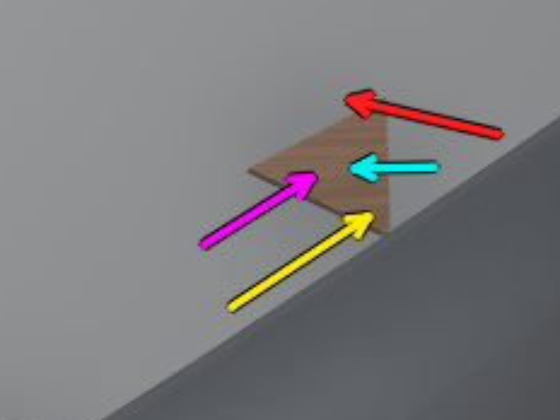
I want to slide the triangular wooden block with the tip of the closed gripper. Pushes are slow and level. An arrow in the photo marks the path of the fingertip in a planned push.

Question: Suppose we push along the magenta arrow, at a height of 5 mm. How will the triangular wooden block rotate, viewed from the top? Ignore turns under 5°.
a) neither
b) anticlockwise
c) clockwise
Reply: c
